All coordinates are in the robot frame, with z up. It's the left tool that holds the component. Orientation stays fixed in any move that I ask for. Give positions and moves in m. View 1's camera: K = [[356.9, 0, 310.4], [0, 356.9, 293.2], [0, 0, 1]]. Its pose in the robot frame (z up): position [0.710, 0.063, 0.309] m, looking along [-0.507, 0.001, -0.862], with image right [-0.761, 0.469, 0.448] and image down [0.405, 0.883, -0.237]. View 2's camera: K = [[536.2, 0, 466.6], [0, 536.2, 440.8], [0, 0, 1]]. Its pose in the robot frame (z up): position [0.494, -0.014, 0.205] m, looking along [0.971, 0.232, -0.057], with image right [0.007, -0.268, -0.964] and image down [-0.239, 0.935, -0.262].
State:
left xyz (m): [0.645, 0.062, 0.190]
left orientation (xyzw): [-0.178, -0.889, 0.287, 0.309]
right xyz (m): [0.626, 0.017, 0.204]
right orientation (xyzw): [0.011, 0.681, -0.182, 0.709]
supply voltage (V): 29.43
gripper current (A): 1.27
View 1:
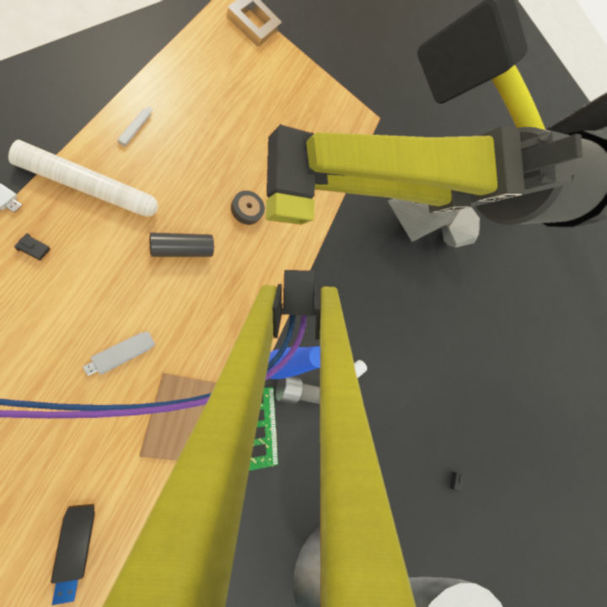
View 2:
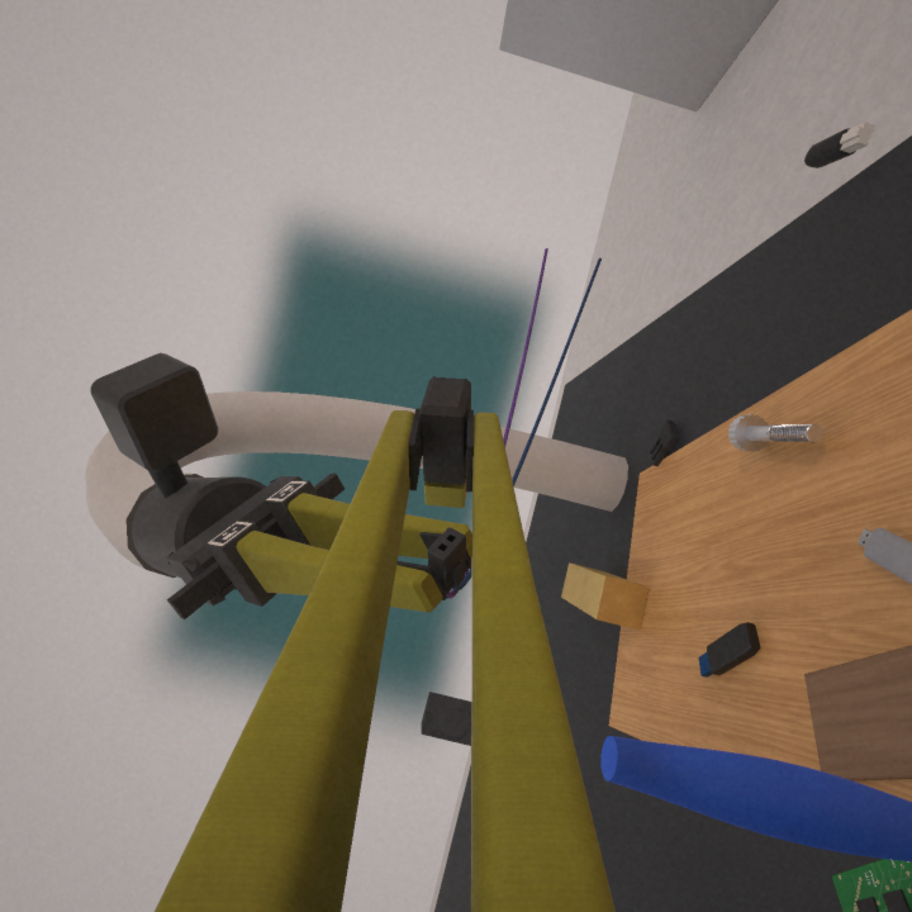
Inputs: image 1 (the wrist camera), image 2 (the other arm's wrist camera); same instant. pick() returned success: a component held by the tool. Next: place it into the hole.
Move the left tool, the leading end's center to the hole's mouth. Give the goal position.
[0.641, 0.044, 0.194]
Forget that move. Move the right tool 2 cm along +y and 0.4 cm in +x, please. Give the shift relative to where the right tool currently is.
[0.004, 0.020, 0.000]
